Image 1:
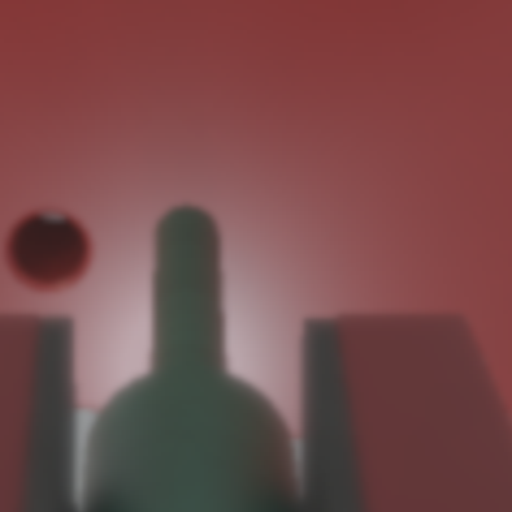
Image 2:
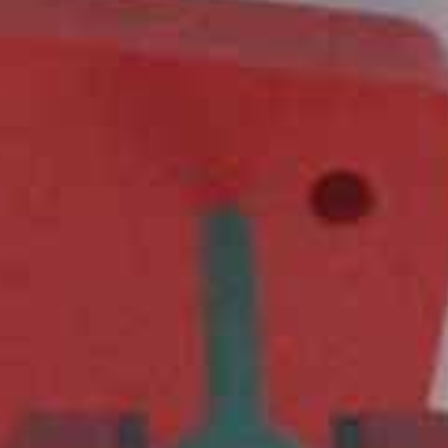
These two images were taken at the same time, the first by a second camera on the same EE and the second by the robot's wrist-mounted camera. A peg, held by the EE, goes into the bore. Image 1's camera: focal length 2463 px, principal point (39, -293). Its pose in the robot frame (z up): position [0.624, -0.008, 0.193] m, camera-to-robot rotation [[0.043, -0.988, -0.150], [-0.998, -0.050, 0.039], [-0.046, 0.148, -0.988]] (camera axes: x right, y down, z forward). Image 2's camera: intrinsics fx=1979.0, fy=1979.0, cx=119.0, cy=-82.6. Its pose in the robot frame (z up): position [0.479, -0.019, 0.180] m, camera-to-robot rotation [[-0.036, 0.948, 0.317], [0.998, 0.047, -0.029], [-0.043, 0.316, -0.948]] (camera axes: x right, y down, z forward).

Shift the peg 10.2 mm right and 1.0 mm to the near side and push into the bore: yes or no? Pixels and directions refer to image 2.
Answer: Yes. It's already straight, so go ahead.
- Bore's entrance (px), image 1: (48, 250)
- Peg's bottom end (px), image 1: (187, 237)
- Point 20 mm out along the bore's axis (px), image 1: (35, 363)
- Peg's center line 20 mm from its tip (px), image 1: (188, 343)
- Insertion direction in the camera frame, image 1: [0.05, -0.15, 0.99]
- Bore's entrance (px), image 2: (339, 201)
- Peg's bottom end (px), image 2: (226, 227)
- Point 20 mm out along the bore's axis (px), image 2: (355, 315)
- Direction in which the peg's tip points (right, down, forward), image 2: [0.03, -0.34, 0.94]
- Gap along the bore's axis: 1.7 mm
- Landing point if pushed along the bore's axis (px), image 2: (226, 218)
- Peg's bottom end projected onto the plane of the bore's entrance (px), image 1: (186, 228)
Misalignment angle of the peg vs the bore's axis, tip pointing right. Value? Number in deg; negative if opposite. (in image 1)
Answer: 0.6
